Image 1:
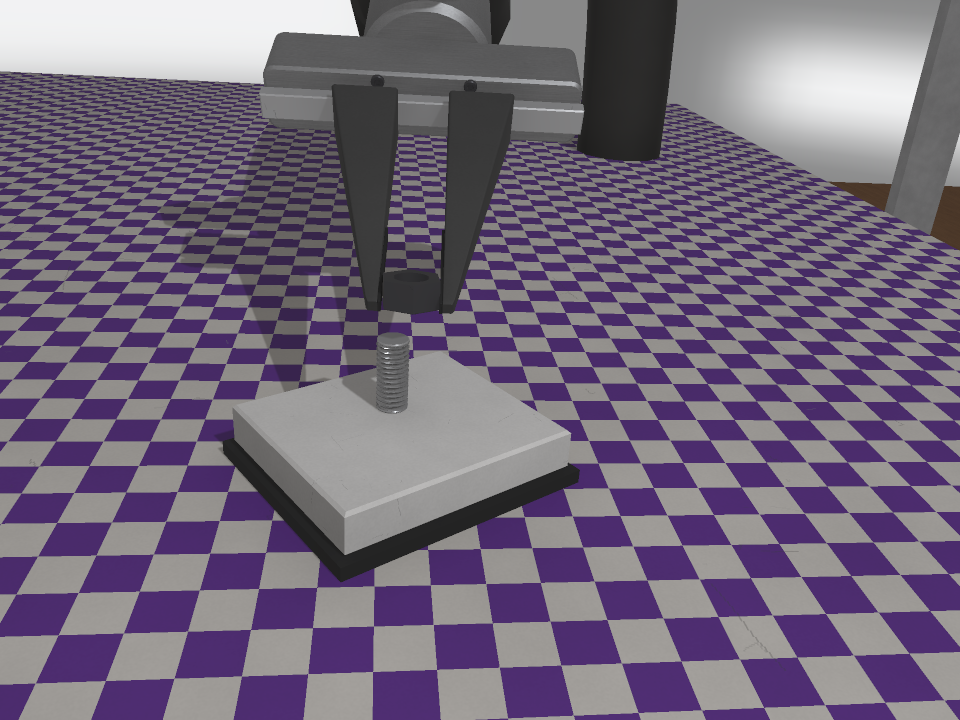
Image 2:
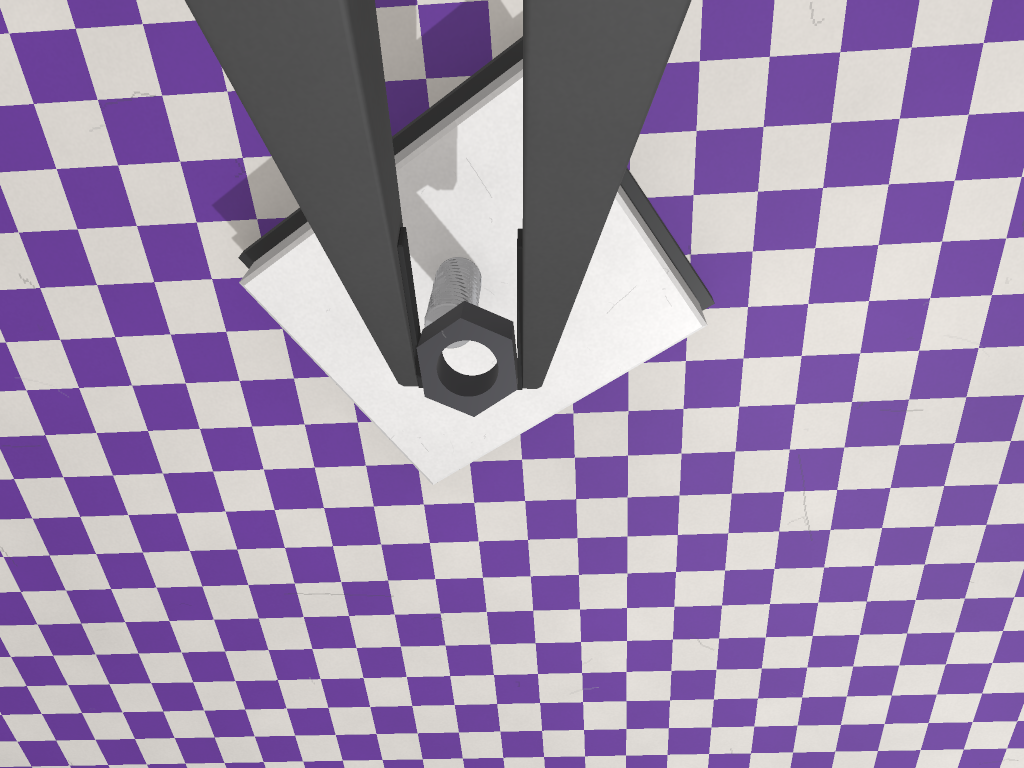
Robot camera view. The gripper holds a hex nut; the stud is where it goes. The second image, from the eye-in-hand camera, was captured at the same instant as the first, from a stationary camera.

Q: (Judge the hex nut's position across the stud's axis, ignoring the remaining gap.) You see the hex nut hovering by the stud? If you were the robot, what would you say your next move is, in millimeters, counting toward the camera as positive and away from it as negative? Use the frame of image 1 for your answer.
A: +0.8 mm
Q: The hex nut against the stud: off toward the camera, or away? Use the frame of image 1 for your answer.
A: away
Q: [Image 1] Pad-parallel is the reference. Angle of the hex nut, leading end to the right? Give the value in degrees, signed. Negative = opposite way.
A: 0.0
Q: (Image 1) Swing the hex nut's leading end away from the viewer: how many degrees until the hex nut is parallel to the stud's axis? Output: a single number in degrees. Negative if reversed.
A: 5.1
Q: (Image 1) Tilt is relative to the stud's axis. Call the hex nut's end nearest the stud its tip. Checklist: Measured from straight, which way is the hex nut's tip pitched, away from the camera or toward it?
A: The tip is pitched 5.1° toward the camera.
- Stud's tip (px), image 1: (393, 338)
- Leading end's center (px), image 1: (410, 305)
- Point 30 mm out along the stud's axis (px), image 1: (394, 240)
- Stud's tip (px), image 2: (449, 326)
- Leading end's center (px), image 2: (471, 348)
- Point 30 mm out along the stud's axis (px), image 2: (432, 413)
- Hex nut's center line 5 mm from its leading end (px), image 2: (469, 360)
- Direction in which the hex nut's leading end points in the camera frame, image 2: [0.03, -0.44, 0.90]
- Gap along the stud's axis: 10.3 mm
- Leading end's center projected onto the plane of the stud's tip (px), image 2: (474, 322)
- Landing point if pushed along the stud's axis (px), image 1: (409, 337)
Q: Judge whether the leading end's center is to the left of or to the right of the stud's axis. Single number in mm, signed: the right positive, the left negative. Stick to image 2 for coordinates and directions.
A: 4.6
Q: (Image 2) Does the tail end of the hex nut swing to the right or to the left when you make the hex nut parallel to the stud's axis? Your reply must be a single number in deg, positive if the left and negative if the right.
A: -1.1
